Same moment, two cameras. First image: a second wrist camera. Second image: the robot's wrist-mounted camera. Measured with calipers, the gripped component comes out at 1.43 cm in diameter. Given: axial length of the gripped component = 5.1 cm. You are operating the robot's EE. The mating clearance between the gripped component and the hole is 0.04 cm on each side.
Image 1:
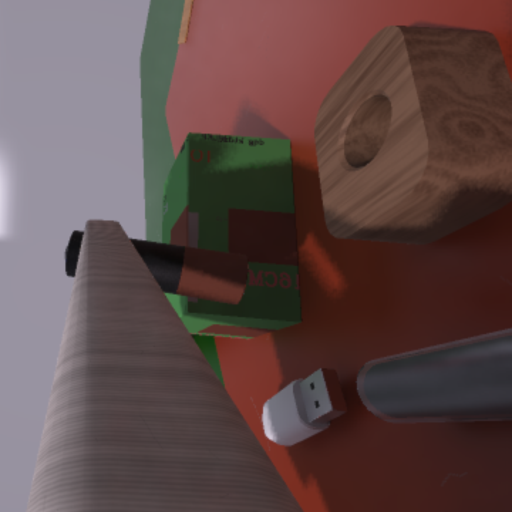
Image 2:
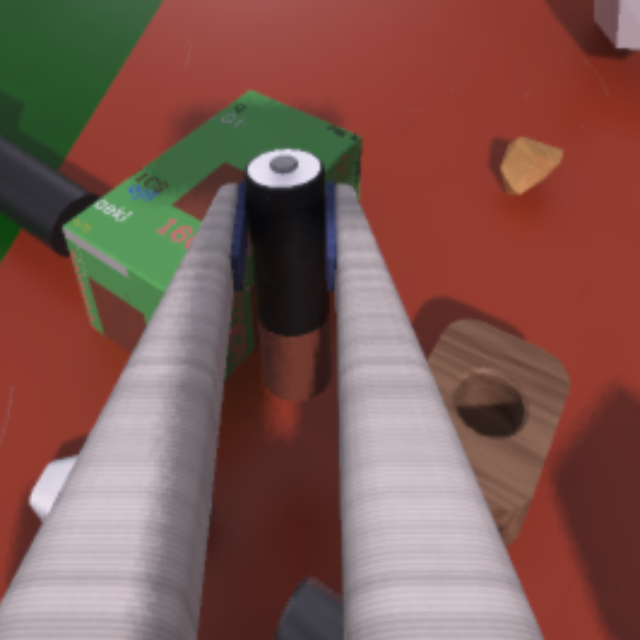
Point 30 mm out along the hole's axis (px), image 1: [225, 122]
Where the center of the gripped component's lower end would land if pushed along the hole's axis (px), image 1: [289, 284]
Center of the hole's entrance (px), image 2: [490, 401]

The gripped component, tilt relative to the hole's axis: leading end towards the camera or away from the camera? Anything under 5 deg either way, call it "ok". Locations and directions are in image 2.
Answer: Towards
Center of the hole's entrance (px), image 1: [362, 131]
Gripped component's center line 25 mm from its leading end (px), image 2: [291, 279]
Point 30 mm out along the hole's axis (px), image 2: [511, 315]
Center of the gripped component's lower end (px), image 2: [298, 374]

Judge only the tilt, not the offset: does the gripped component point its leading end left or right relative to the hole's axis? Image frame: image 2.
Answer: Right

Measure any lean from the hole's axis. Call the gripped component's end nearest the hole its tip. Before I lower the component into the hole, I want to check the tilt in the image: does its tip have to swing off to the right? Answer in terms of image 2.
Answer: No
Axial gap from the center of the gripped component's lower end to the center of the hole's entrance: 13.3 mm

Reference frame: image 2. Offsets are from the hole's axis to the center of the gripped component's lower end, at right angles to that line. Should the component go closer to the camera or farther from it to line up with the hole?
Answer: Farther
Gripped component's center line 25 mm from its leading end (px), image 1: [152, 266]
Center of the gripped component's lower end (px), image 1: [241, 280]
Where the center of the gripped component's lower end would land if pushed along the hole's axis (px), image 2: [299, 410]

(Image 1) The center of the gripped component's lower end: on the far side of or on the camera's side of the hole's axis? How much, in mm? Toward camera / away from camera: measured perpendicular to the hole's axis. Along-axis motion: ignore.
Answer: 17.9 mm to the far side

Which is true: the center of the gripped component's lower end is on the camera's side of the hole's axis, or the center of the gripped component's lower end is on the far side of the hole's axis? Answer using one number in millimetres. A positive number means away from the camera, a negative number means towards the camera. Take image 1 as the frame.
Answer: +17.9

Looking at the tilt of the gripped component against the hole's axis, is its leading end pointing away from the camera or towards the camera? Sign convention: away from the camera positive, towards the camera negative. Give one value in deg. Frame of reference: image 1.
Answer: -10

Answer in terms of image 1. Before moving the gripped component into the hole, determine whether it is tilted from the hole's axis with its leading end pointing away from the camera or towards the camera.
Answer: Towards
